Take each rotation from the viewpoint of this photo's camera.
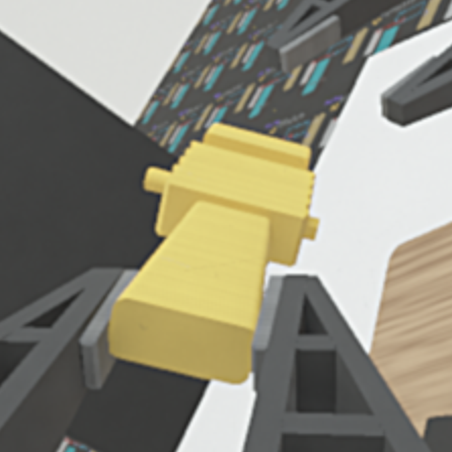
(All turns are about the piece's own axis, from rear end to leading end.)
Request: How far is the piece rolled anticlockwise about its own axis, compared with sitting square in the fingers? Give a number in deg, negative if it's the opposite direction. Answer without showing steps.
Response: -13.9
